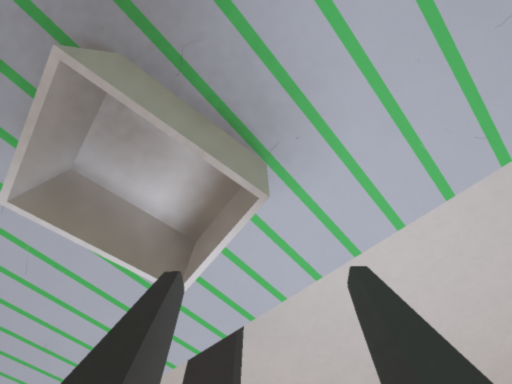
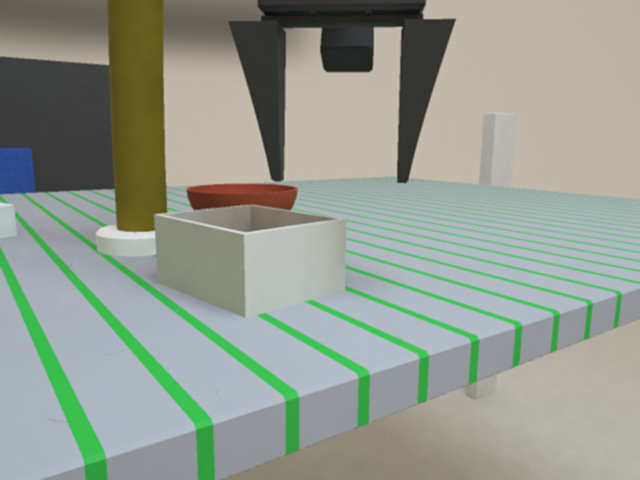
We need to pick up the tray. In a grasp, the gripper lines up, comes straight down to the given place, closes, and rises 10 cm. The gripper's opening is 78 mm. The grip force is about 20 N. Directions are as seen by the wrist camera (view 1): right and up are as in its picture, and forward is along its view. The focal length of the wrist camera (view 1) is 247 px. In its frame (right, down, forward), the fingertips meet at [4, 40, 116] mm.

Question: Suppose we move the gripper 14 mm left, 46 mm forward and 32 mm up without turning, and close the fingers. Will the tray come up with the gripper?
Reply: Yes.

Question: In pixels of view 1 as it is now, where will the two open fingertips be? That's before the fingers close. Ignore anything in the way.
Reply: [181, 206] and [300, 202]

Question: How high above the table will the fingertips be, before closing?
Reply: 29 mm
